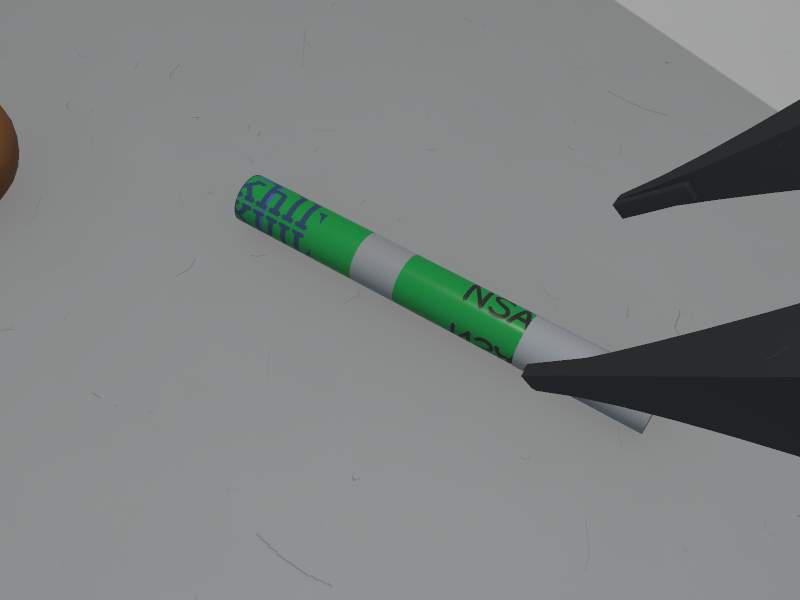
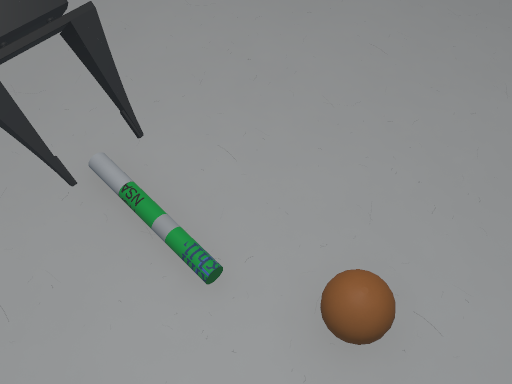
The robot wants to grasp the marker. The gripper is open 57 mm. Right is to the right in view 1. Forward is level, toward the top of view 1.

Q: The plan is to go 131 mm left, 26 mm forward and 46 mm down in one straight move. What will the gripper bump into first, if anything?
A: The marker
